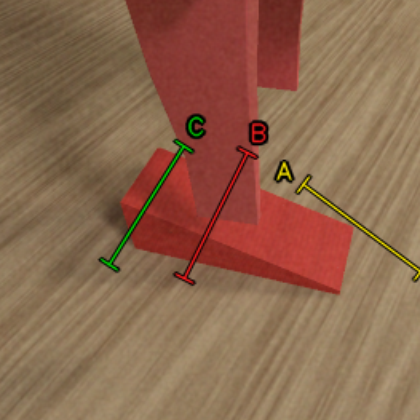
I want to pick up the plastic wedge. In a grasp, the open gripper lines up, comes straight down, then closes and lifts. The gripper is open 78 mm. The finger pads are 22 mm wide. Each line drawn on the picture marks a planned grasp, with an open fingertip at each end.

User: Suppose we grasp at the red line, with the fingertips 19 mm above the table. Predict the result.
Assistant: It's held firmly, and lifts cleanly.
